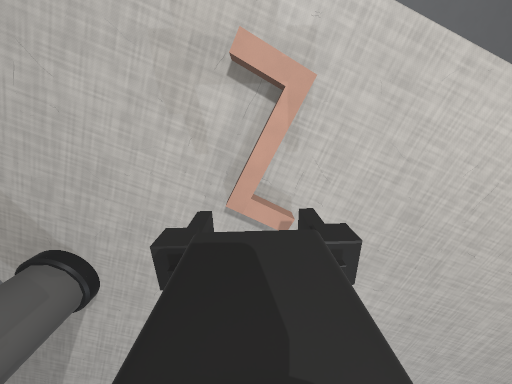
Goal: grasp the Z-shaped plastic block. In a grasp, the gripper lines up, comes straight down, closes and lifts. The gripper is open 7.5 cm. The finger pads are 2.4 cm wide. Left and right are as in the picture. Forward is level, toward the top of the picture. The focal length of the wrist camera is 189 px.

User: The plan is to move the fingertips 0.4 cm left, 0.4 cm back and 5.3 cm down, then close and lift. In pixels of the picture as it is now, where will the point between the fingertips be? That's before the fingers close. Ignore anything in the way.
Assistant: (251, 203)

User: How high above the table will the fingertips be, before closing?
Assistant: 0.7 cm

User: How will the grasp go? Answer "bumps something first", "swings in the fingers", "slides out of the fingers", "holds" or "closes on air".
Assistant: bumps something first

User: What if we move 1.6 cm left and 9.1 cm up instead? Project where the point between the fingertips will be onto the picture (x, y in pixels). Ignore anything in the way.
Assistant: (220, 322)

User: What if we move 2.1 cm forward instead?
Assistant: (255, 199)

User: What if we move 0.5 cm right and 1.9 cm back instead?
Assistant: (261, 240)

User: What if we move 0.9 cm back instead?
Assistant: (255, 230)

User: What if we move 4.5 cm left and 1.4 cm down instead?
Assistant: (207, 215)

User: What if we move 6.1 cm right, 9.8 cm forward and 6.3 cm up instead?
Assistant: (408, 76)

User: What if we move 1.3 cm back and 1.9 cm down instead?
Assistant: (255, 224)
